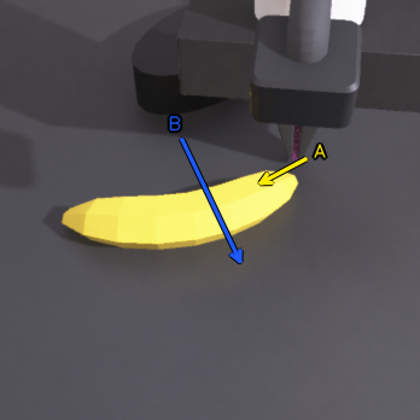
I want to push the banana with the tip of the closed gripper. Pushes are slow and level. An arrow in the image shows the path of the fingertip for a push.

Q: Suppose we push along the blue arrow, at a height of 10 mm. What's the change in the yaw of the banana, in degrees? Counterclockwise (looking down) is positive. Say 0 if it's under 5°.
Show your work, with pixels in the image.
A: The push goes from (182, 139) to (239, 261).
In the image, it goes mostly down.
The center of mass is at (189, 213).
The push's line passes right of the center of mass.
Pushing down, right of the center of mass, turns it clockwise.
Answer: -52
